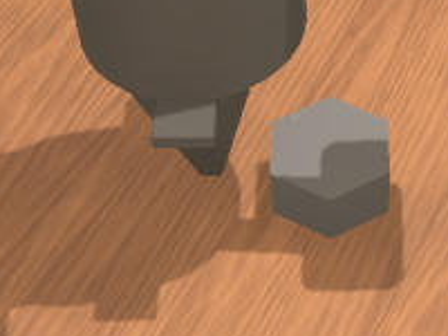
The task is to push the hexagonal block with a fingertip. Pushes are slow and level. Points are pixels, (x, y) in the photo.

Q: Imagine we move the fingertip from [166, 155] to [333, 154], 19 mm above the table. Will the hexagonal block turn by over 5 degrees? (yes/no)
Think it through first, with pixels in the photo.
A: In the photo, it goes mostly right.
The center of mass is at [330, 166]. Projected to the push's height, it's at [330, 154].
The push's line passes through the center of mass.
Pushing right, through the center of mass, slides it with almost no turn.
Answer: no
